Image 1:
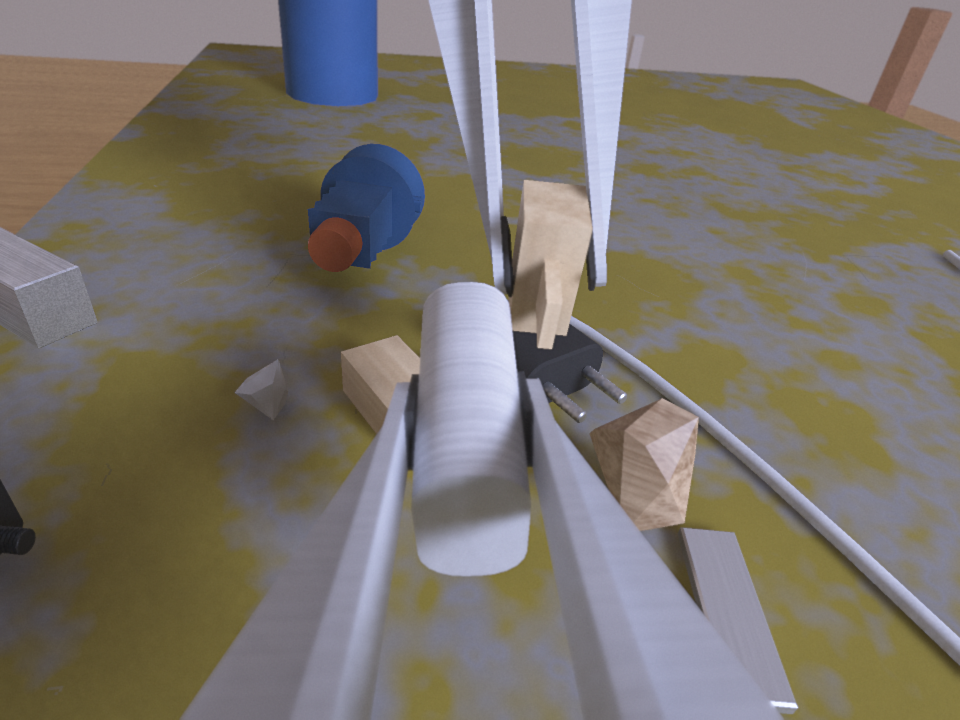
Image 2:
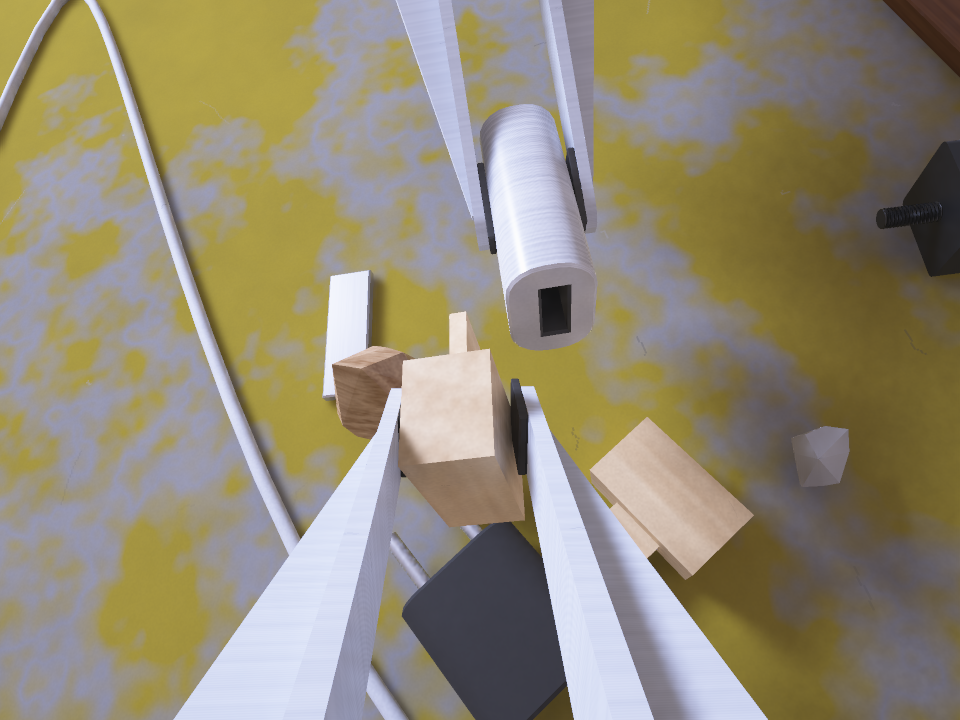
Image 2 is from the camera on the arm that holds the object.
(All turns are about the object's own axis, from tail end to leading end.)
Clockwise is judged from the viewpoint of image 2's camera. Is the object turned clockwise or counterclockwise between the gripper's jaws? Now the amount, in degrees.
counterclockwise, 12.8°
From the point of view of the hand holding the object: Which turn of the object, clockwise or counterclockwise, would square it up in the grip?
clockwise
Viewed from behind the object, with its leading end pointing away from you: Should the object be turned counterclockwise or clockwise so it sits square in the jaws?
clockwise
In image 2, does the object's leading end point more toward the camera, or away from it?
away
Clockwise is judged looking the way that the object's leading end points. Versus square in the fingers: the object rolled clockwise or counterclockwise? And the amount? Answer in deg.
counterclockwise, 12.8°
